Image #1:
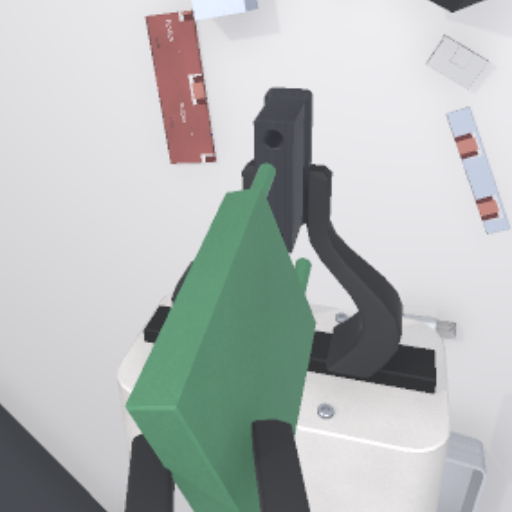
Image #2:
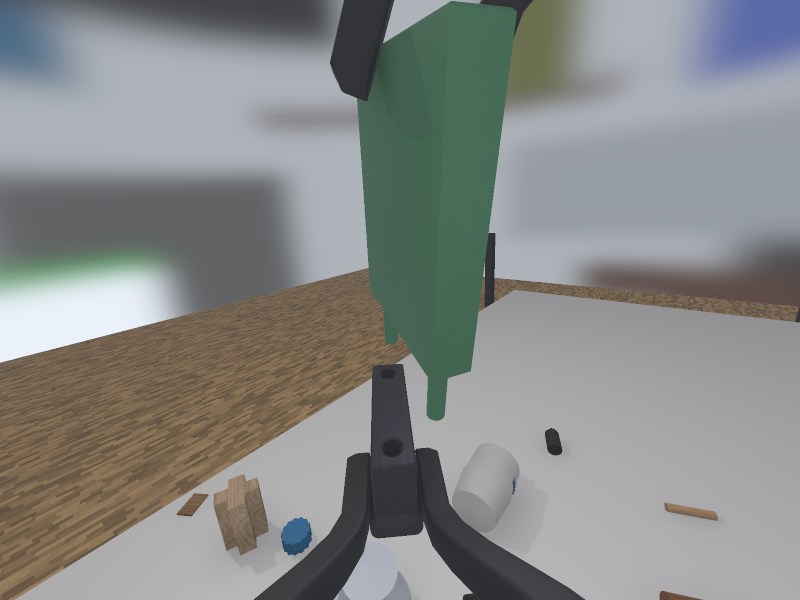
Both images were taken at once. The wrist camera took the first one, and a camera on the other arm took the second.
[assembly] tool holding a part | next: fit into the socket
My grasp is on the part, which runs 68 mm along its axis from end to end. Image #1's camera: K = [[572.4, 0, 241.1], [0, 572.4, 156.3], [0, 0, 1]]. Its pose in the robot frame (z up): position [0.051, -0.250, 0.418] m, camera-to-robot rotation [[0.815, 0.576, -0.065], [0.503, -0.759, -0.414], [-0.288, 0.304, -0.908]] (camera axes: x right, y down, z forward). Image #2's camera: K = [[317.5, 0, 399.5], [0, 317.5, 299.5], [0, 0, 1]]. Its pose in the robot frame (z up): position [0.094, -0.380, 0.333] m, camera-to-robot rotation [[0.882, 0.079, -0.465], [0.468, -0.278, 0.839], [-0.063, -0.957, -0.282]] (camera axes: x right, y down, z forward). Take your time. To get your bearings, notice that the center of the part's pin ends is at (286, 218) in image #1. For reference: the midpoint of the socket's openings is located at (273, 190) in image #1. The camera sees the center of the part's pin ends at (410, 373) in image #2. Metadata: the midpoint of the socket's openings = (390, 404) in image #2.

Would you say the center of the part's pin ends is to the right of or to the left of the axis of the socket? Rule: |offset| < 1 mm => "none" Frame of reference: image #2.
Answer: Right
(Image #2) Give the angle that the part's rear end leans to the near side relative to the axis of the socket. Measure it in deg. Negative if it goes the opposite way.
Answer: 7
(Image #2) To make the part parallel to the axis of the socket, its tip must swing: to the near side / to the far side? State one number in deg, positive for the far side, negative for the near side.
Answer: -7
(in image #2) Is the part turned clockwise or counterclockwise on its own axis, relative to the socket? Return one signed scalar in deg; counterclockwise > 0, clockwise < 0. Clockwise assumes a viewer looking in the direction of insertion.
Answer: 17
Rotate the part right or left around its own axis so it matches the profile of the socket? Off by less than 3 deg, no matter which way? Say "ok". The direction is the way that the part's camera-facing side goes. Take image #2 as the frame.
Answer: Left
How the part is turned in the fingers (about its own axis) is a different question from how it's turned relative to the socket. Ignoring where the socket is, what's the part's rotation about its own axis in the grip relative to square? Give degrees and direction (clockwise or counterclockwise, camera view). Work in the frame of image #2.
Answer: 20° counterclockwise
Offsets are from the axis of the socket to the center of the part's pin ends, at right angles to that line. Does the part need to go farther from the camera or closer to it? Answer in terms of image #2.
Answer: Farther from the camera, by 1.1 mm.
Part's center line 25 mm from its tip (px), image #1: (264, 289)
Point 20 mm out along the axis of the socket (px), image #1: (255, 229)
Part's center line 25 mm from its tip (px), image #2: (410, 288)
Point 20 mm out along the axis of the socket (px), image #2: (386, 341)
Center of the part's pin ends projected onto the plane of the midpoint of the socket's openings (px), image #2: (411, 406)
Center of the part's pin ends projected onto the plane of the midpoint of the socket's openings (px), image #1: (294, 196)
